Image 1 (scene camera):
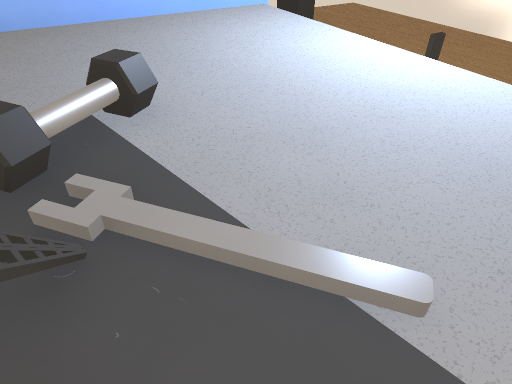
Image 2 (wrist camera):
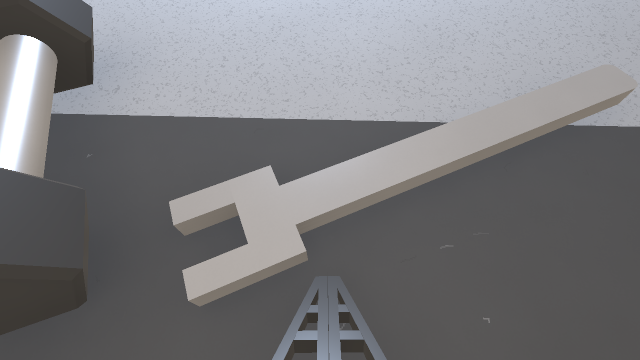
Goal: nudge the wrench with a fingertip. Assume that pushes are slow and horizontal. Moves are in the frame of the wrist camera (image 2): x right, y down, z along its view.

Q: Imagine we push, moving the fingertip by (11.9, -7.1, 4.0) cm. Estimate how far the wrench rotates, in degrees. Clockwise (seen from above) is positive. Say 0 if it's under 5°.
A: 0
